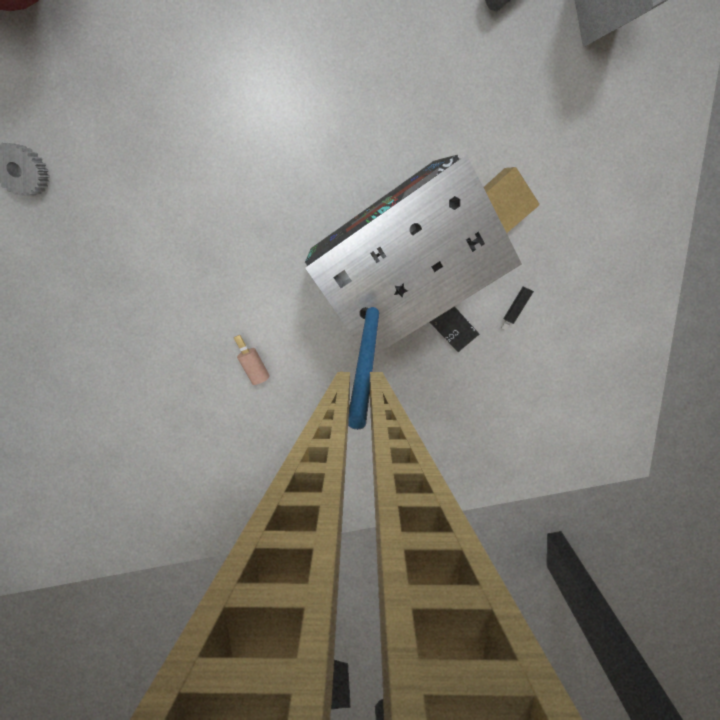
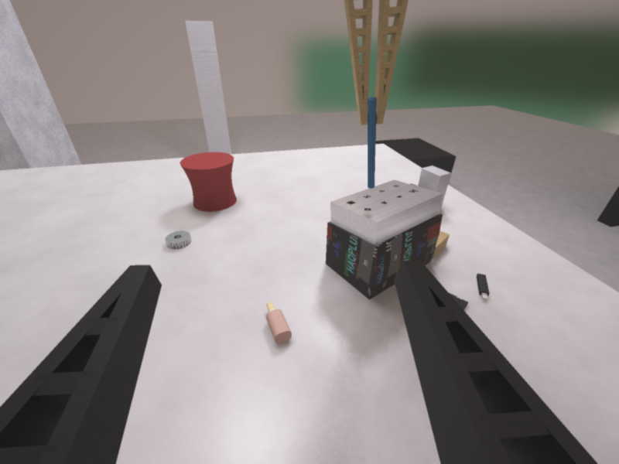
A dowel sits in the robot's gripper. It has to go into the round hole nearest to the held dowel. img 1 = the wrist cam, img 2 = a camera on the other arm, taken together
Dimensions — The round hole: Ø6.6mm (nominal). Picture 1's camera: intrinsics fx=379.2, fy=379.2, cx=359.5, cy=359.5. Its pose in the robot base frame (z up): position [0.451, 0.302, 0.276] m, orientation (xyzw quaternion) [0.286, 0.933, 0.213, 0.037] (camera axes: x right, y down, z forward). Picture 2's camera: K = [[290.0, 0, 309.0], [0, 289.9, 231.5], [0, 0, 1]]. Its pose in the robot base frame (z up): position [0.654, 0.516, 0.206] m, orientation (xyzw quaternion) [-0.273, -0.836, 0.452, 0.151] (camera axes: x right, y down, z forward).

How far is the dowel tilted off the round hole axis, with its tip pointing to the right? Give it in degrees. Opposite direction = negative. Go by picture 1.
+5

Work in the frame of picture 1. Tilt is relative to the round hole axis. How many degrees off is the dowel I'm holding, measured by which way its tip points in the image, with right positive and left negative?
5°

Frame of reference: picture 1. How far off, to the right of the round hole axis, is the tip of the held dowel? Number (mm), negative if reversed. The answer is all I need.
+3.3

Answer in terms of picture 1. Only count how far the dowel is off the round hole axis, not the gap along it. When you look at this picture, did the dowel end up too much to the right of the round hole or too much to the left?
right

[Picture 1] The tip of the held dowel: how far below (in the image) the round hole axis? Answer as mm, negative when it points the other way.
-4.7

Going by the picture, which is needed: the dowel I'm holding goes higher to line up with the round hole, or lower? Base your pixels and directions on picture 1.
lower

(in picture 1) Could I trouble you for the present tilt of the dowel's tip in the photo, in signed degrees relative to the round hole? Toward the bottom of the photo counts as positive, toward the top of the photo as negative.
-15°
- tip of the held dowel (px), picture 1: [372, 312]
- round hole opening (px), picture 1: [365, 313]
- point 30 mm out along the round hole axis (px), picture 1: [366, 327]
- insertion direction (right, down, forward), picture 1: [0.00, -0.34, 0.94]
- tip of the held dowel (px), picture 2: [371, 186]
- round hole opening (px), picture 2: [367, 209]
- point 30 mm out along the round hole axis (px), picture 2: [369, 177]
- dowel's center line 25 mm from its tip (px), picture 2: [371, 161]
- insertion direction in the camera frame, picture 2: [0.05, 0.88, 0.47]
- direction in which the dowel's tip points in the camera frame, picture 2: [0.13, 0.72, 0.68]
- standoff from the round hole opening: 19.9 mm
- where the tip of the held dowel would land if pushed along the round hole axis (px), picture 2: [370, 207]
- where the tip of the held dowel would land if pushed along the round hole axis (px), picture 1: [371, 304]

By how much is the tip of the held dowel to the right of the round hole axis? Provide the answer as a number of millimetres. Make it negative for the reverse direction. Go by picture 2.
+2.1
